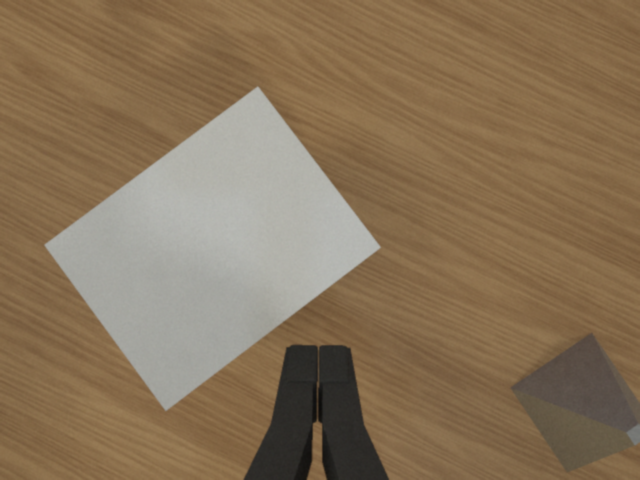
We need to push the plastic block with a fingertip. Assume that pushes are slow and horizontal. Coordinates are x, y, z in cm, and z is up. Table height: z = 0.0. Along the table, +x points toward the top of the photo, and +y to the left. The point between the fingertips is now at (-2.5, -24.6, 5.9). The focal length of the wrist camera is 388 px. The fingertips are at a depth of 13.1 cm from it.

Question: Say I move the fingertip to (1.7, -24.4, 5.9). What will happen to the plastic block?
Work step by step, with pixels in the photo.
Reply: The push goes from (318, 366) to (313, 243).
In the photo, it goes mostly up.
The center of mass is at (241, 248). Projected to the push's height, it's at (231, 247).
The push's line passes right of the center of mass.
Pushing up, right of the center of mass, turns it counterclockwise.
Answer: It slides, and turns counterclockwise by about 30° (seen from above).
